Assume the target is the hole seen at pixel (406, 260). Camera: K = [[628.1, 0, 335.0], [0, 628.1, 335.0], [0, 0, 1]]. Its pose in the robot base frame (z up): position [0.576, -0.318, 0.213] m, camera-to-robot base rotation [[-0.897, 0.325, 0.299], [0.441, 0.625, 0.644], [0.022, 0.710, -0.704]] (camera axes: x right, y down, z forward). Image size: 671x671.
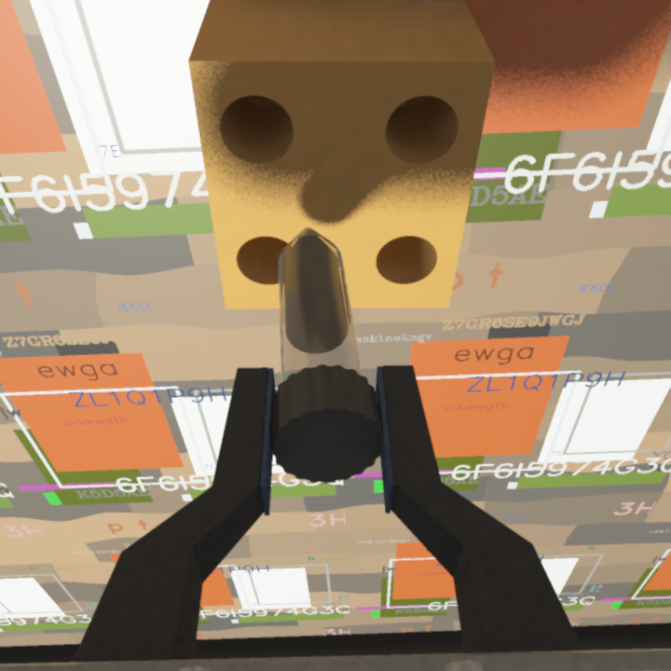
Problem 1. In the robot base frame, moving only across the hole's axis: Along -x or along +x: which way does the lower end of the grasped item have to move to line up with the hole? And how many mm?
-x, 21.0 mm
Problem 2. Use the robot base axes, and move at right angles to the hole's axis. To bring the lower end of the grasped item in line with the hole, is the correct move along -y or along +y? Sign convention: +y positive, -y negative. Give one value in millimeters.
30.5
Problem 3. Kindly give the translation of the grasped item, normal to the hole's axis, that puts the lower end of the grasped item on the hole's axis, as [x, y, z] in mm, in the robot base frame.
[-21.0, 30.5, 0.0]
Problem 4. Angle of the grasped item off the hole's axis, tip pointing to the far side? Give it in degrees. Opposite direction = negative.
5
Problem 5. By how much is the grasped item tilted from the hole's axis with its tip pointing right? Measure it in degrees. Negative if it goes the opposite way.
-4
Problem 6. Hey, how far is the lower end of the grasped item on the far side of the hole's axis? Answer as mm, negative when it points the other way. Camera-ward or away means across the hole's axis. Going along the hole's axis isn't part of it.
-21.0
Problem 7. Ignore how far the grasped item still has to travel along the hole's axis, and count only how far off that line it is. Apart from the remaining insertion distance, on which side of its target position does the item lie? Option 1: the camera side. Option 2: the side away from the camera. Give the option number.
1
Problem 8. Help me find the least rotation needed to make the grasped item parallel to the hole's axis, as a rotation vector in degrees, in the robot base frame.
[-4, 6, 0]
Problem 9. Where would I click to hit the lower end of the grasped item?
[307, 234]
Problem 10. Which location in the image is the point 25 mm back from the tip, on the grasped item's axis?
[312, 281]
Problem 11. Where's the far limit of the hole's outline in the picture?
[406, 284]
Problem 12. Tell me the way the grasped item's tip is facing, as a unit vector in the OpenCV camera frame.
[-0.08, -0.63, 0.77]
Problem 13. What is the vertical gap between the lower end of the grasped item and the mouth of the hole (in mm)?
9.2 mm
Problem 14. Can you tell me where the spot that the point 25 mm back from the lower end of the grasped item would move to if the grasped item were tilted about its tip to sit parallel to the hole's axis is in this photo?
[307, 288]
